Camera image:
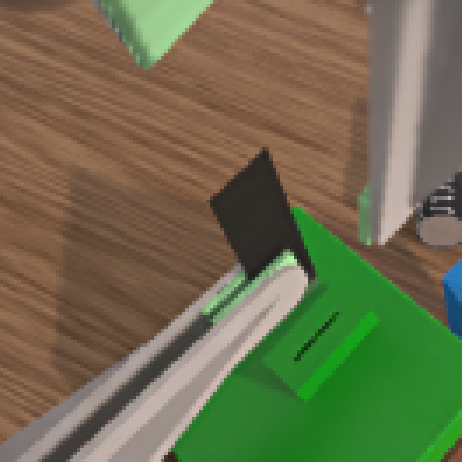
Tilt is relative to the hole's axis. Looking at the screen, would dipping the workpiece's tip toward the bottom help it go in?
No
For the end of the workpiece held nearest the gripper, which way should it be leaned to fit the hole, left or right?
left
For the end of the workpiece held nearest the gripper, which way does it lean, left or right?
right
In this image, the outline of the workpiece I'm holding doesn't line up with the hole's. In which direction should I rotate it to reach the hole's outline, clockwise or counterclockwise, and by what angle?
Clockwise, 5°.
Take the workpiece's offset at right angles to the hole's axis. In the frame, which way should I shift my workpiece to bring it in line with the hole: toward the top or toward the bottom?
bottom
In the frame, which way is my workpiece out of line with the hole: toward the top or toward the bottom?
top
